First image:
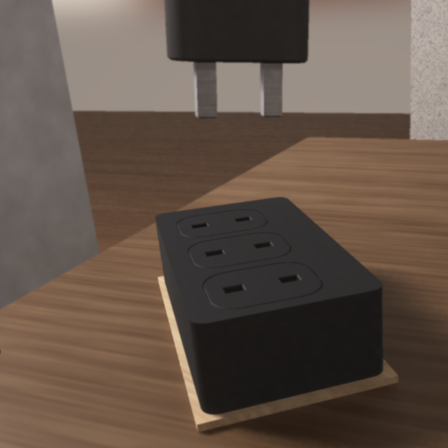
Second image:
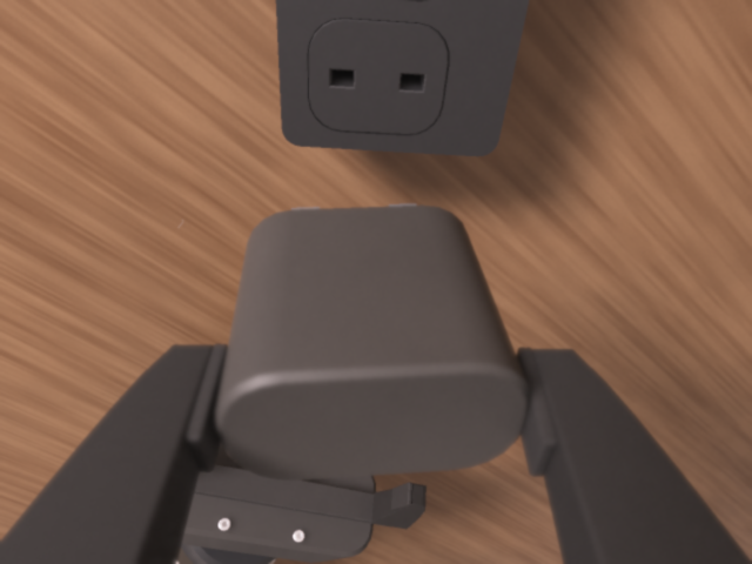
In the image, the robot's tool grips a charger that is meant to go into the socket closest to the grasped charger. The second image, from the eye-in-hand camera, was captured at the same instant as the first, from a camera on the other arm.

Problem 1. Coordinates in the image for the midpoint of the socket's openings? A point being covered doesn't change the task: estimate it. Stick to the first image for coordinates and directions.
(262, 283)
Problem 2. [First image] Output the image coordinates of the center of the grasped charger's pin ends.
(239, 117)
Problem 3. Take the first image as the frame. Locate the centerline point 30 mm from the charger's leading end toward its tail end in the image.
(238, 20)
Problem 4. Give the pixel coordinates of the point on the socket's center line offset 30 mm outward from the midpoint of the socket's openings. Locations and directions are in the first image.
(255, 209)
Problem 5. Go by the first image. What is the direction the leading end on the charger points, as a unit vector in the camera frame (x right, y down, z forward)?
[-0.03, 0.94, 0.33]
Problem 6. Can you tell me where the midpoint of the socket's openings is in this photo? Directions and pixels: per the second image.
(377, 80)
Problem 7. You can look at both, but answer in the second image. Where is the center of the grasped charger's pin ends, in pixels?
(354, 212)
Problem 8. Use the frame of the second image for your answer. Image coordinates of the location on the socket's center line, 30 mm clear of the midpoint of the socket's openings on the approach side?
(377, 117)
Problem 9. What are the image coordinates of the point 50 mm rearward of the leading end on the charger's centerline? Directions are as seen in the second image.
(370, 374)
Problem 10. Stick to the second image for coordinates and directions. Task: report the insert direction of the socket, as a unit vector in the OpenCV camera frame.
[0.01, -0.62, 0.78]
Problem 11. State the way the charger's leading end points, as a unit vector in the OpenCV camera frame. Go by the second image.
[-0.07, -0.62, 0.78]
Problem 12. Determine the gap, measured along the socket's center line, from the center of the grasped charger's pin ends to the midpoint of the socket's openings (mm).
65 mm
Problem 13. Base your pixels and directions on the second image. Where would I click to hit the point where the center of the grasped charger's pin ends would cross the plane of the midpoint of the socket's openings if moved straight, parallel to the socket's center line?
(360, 108)
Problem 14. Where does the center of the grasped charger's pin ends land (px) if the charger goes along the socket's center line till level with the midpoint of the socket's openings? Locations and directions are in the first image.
(255, 295)
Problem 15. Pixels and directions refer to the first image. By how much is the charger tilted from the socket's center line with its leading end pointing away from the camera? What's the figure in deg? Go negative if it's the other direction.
-1
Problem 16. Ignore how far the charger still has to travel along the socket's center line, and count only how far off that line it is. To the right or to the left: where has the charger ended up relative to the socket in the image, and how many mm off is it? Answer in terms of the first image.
To the left, 3 mm
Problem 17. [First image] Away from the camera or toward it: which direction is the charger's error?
Toward the camera.
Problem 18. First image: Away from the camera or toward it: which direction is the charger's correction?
Away from the camera.
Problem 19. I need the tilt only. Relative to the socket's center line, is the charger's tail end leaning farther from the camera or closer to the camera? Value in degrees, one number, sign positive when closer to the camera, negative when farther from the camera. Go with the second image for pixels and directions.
0
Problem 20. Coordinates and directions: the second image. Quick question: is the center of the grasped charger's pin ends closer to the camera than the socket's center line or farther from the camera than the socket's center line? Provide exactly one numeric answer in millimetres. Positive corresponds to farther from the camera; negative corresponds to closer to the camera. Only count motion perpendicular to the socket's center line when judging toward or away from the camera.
9
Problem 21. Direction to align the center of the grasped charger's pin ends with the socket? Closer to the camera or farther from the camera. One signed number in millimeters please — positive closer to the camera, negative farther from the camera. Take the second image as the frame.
9
